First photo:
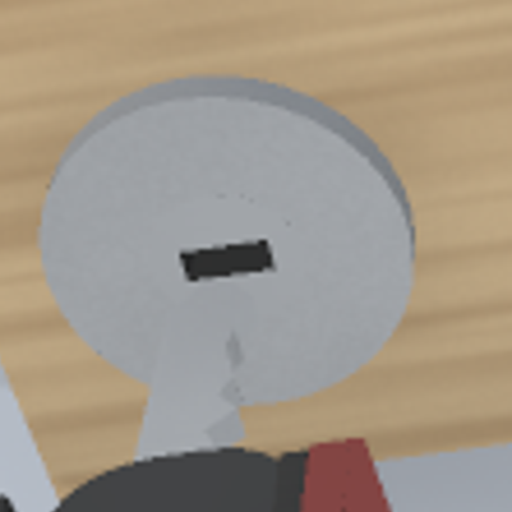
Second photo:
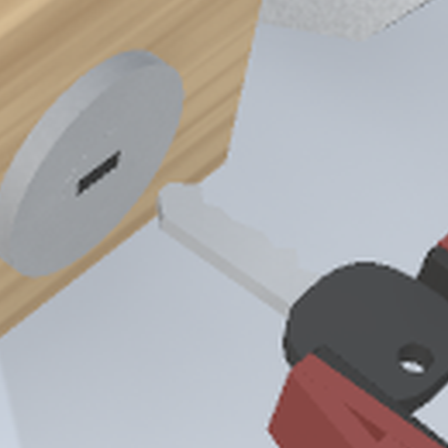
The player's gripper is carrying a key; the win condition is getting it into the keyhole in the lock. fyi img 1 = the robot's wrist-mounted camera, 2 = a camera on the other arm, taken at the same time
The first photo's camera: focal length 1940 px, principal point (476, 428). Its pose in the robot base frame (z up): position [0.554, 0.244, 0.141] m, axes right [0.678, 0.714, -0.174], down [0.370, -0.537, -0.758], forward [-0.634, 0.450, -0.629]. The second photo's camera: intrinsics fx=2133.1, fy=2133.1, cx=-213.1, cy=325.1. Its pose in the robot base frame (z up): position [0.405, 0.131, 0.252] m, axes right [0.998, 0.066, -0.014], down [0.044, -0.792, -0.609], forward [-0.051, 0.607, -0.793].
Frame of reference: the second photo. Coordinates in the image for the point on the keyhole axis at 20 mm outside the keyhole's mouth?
(221, 263)

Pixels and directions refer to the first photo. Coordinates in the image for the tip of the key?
(221, 295)

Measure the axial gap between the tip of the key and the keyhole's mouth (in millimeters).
9.2 mm

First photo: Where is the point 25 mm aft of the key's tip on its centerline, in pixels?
(182, 495)

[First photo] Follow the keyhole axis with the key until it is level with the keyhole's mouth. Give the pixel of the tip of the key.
(233, 231)

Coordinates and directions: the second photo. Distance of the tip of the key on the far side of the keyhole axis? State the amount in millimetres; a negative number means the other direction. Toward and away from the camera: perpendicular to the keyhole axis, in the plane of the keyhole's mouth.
-1.5

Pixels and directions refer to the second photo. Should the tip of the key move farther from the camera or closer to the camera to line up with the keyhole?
farther

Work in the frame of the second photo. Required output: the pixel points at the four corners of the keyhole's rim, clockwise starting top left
(78, 180), (120, 149), (117, 165), (75, 197)

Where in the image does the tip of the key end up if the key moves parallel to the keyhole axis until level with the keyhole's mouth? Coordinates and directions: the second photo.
(107, 152)

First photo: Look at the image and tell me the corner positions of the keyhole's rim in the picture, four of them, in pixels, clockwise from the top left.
(178, 252), (267, 239), (276, 268), (188, 281)

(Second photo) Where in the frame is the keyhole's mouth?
(98, 173)

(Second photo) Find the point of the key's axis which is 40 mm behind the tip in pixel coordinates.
(432, 380)

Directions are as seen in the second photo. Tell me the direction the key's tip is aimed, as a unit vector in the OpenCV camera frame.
[-0.68, -0.56, 0.48]

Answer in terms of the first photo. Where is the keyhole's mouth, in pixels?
(227, 260)

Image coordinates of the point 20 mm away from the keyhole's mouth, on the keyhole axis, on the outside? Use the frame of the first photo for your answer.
(200, 409)

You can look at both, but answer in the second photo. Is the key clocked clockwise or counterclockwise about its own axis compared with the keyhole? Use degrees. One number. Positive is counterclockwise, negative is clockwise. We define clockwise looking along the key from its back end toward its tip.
1.2

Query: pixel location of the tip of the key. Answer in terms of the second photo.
(163, 193)

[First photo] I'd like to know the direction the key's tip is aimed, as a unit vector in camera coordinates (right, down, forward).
[0.01, -0.61, 0.79]

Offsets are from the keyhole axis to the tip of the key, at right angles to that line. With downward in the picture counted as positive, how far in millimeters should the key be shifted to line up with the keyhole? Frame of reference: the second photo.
+2.7 mm

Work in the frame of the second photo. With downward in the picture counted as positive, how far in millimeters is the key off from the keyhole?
-2.7 mm

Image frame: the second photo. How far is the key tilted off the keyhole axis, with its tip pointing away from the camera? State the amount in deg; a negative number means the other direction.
1.4

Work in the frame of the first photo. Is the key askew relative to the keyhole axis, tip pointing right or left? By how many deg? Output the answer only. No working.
right, 0.6°
